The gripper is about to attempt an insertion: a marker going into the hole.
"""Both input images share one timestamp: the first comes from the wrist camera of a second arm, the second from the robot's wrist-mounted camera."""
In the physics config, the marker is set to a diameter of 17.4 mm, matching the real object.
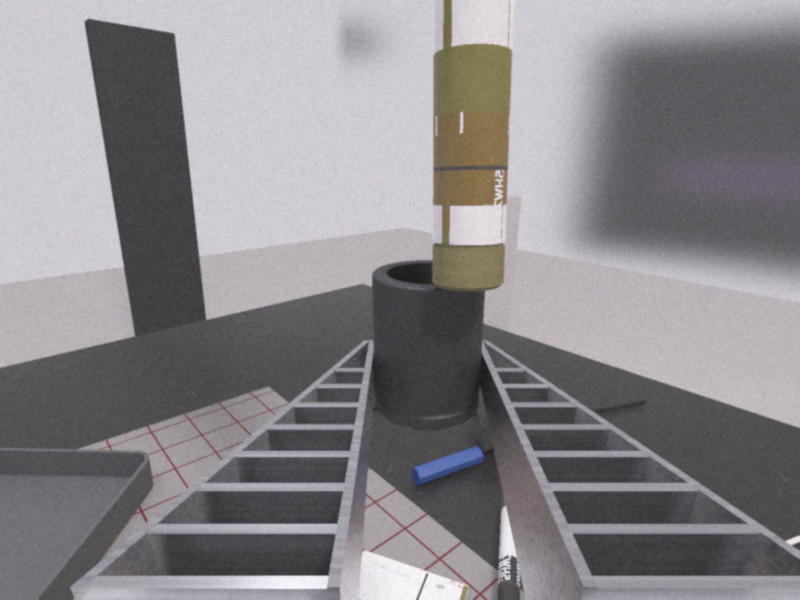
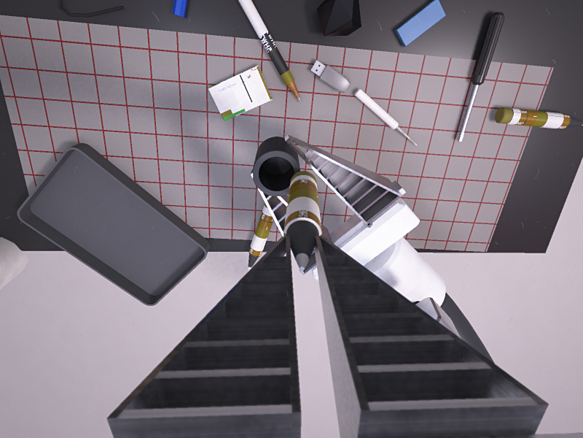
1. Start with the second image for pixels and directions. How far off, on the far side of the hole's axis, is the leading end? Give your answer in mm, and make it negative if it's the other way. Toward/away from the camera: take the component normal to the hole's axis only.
7.2
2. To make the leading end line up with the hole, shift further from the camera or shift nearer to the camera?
nearer
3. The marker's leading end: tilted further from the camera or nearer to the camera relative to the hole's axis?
further
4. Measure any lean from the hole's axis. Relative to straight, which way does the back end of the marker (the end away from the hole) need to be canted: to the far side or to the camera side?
Far side
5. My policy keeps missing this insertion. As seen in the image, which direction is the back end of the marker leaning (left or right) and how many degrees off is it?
Left, 4 degrees
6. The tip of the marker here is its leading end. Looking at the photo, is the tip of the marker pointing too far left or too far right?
It's pointing too far right.
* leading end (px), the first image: (467, 285)
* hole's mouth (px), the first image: (428, 272)
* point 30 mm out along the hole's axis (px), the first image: (430, 161)
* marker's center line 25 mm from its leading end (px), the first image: (469, 181)
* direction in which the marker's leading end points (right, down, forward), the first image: [0.01, 0.97, 0.23]
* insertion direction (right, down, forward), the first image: [0.00, 0.95, 0.31]
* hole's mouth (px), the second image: (276, 174)
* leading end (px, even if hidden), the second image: (303, 183)
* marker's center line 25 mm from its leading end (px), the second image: (303, 195)
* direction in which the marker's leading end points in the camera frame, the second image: [0.04, -0.39, 0.92]
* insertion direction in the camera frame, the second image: [-0.03, -0.43, 0.90]
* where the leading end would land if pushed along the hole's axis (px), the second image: (303, 182)
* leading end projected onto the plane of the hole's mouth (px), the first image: (467, 289)
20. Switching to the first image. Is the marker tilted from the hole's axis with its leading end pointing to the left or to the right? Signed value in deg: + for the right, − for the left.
1
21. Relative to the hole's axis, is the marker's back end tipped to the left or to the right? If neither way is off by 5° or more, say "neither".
neither
